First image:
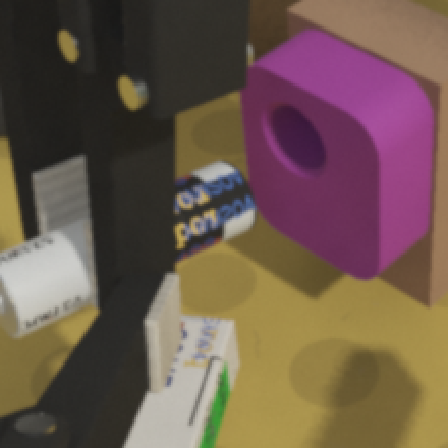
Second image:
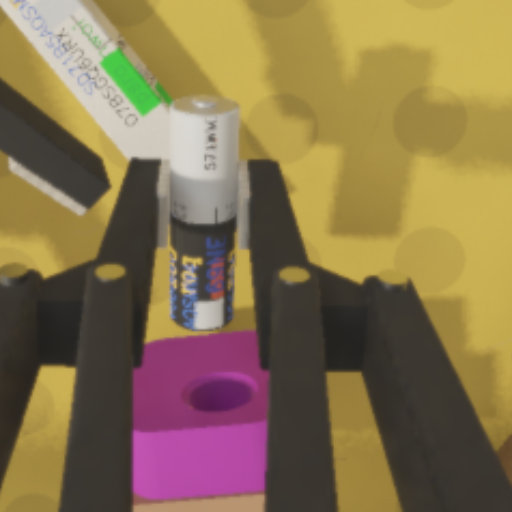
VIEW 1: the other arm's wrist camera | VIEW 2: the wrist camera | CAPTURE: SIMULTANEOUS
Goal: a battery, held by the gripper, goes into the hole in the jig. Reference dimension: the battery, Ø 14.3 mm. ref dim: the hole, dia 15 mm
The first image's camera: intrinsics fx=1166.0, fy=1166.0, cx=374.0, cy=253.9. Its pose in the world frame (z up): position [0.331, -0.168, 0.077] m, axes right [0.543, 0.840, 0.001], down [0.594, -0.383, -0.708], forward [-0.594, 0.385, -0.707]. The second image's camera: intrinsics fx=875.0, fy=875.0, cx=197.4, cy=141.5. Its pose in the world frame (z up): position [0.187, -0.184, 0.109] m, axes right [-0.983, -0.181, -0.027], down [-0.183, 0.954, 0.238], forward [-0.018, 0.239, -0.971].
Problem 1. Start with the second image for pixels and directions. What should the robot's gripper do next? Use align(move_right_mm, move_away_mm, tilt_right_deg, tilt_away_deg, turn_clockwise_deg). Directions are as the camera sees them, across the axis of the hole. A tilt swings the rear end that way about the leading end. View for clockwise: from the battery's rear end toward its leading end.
align(1.9, -0.8, -7, 8, 0)
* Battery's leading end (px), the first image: (235, 195)
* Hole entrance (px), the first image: (293, 140)
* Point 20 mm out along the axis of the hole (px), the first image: (223, 191)
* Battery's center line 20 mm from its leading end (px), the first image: (147, 233)
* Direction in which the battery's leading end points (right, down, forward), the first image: [0.73, -0.38, 0.56]
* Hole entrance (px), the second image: (219, 391)
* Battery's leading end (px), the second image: (201, 315)
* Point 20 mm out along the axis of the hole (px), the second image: (209, 310)
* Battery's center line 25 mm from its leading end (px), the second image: (203, 215)
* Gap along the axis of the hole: 18.8 mm
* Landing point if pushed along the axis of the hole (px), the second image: (211, 390)
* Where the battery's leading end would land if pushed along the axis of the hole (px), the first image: (301, 147)

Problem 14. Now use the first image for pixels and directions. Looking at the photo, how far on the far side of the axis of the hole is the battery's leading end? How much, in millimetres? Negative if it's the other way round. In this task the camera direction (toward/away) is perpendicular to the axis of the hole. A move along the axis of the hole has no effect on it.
-0.8

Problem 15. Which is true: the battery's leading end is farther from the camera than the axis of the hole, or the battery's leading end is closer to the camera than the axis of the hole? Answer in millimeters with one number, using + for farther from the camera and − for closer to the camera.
-0.8
